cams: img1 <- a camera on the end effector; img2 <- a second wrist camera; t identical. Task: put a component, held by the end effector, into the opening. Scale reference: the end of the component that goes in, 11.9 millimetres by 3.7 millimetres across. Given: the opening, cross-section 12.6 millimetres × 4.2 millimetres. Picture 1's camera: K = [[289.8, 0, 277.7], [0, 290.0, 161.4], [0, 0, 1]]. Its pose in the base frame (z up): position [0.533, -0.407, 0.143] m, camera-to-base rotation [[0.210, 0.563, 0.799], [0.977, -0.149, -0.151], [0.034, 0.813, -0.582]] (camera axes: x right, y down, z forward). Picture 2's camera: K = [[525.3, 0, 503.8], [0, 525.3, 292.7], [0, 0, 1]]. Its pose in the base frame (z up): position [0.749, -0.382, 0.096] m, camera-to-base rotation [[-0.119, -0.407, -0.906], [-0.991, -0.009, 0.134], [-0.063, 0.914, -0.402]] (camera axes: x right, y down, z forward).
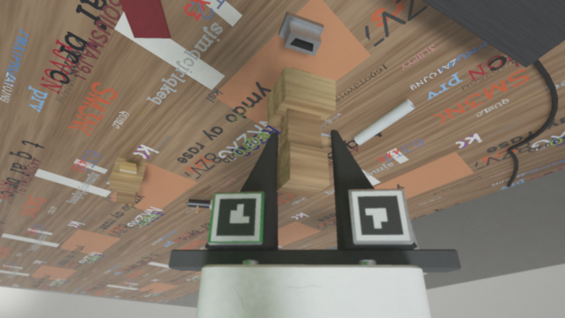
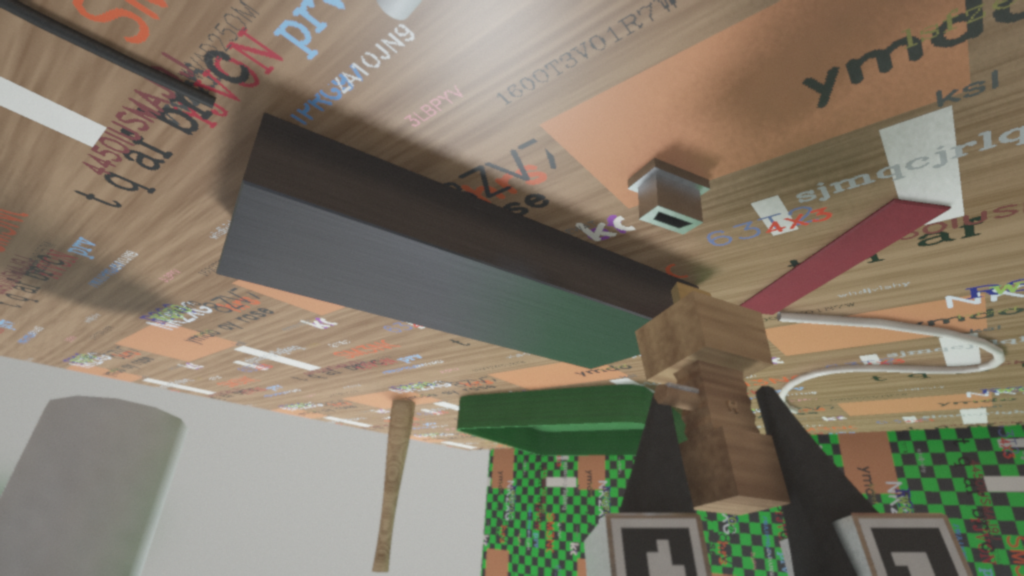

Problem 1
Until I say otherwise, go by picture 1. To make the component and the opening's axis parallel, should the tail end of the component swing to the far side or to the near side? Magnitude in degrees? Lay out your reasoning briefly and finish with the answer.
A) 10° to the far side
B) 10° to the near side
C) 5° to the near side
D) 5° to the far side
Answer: Tip at (299, 72)
50 mm back along its center line: (301, 176)
If it were straight, that would be at (310, 164)
The difference has a component of 12.8 px to the far side
At about 1.55 px/mm, that's 12.8 / 1.55 = 8.3 mm
Its tail end leans asin(8.3 / 50) = 10° that way, so its tip points to the near side
So: B
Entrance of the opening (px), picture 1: (303, 44)
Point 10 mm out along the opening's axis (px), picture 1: (304, 56)
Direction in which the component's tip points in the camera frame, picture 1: [0.01, -0.90, 0.43]
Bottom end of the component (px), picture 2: (688, 290)
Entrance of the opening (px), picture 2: (671, 220)
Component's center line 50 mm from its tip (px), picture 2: (733, 482)
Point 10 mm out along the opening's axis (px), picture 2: (673, 251)
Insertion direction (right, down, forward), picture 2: [0.06, -0.91, 0.40]
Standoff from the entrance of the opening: 21.5 mm
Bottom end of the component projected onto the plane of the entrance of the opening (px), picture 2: (683, 222)
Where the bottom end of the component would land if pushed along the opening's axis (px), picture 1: (295, 44)

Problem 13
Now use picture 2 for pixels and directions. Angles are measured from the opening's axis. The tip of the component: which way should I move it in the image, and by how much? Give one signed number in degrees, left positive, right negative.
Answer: -7°

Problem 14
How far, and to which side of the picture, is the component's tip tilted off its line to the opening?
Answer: 7° to the left
